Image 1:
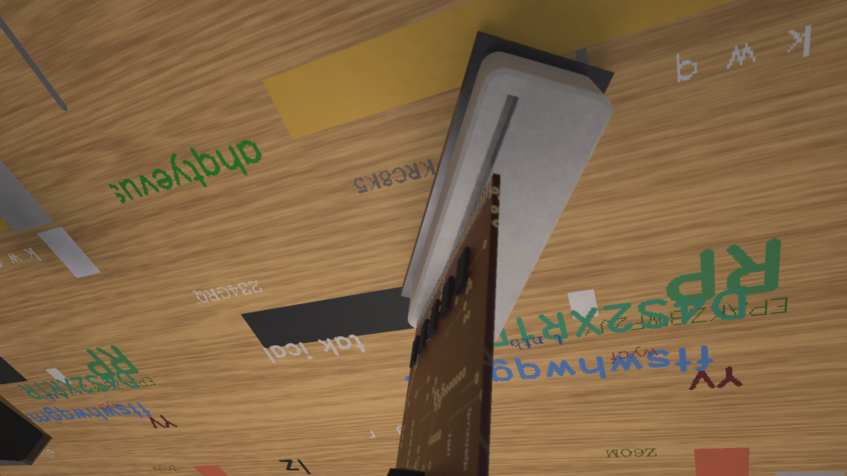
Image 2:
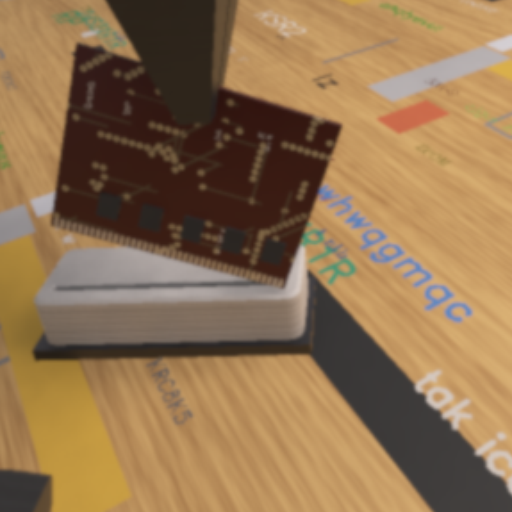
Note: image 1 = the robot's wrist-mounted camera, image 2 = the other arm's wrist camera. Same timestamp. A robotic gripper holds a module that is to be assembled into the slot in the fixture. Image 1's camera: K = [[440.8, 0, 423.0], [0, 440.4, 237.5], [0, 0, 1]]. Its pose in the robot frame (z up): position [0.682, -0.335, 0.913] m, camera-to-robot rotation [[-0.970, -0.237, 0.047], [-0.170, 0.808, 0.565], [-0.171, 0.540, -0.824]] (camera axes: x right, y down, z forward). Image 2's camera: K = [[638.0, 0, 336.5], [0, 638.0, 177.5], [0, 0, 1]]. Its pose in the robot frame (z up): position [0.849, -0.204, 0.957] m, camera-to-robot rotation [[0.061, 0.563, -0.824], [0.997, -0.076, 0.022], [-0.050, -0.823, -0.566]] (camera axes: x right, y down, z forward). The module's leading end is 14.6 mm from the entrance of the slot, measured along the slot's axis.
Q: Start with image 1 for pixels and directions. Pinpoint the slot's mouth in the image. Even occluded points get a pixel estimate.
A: (465, 227)

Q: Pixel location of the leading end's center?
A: (447, 266)

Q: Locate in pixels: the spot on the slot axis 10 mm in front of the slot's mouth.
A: (465, 246)

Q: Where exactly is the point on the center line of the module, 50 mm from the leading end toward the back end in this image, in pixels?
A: (426, 459)

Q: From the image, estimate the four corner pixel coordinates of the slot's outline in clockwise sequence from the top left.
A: (507, 96), (518, 100), (435, 319), (427, 317)

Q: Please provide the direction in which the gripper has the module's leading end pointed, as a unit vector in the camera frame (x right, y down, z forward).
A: [0.13, -0.82, 0.56]

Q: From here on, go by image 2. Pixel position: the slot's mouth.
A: (166, 284)

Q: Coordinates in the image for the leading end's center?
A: (170, 257)

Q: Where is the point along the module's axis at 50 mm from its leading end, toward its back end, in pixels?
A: (202, 130)

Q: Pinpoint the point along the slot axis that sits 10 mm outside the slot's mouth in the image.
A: (161, 262)

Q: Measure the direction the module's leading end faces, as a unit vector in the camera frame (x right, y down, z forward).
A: [-0.31, 0.84, 0.44]

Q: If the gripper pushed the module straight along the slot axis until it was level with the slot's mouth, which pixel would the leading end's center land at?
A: (177, 291)

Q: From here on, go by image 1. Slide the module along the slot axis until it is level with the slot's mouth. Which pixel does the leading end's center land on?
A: (448, 237)

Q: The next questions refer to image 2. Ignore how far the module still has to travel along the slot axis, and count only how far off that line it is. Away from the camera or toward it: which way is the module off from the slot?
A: toward

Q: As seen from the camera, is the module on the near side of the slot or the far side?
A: near

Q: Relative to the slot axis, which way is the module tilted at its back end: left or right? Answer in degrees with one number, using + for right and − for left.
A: 19.8

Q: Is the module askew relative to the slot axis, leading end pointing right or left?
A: left

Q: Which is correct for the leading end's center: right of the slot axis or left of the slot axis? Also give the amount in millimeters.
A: right, 3.4 mm

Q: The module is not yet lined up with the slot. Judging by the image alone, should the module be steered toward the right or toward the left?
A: Toward the left

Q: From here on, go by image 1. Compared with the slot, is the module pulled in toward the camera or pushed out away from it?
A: Pushed out

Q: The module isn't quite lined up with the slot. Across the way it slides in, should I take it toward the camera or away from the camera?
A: toward
